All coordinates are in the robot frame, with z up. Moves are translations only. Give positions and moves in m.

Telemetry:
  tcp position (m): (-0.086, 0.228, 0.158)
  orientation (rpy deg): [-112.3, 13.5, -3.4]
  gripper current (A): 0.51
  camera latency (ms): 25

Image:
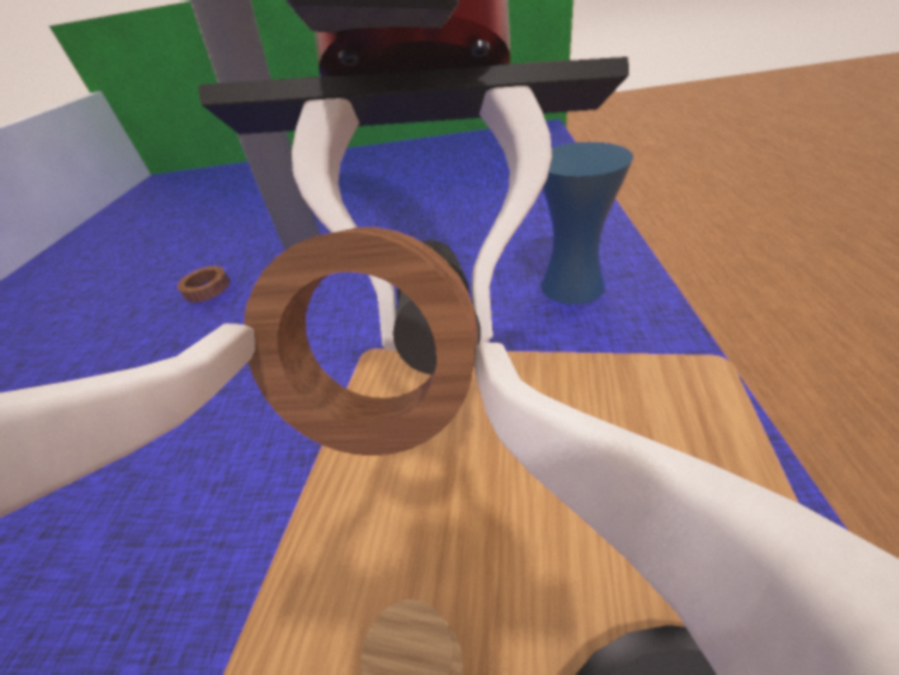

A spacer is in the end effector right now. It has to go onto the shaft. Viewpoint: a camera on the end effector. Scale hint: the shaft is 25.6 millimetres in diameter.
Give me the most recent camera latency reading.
25 ms
